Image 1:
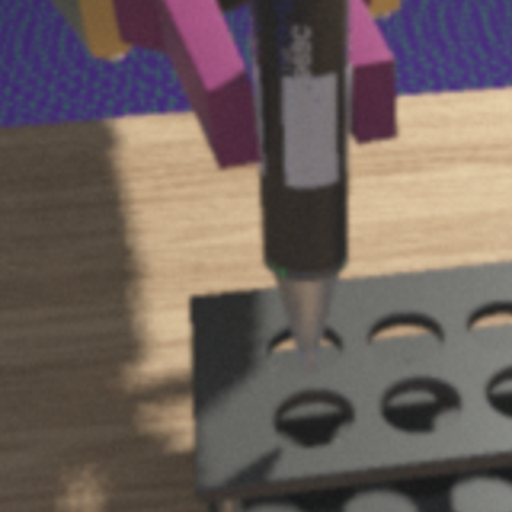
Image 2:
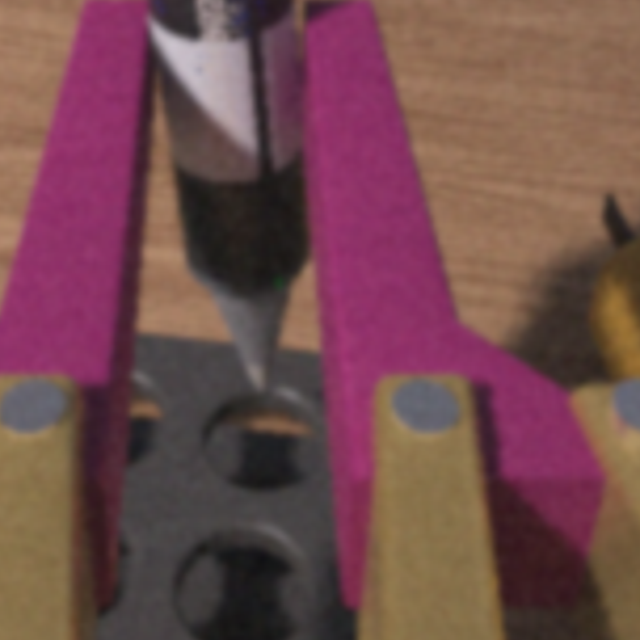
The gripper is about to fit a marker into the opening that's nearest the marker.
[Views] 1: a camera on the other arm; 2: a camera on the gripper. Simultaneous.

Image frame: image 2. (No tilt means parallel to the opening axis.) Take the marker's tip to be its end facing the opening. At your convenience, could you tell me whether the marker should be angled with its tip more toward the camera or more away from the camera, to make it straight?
Toward

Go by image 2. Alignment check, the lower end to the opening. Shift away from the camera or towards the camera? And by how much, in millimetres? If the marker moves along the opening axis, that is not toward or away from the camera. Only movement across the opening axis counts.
1 mm away

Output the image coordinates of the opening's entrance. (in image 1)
(312, 417)

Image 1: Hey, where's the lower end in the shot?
(308, 371)

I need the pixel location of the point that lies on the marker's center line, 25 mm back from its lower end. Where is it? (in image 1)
(306, 263)

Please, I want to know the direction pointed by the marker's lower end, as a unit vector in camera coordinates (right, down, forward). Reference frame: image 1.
[-0.04, 0.75, 0.66]

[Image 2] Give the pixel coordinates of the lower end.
(262, 383)

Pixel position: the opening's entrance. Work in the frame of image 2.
(263, 436)

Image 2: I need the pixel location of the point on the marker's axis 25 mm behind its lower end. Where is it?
(248, 254)

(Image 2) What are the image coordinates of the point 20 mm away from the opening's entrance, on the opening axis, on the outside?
(266, 335)

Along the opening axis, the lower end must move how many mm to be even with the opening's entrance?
12 mm

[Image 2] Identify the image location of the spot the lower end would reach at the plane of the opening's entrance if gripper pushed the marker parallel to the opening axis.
(261, 441)

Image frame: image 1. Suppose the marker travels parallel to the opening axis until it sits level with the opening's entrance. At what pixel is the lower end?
(313, 414)

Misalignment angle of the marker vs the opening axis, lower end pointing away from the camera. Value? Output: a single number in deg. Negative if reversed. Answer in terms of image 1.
-4
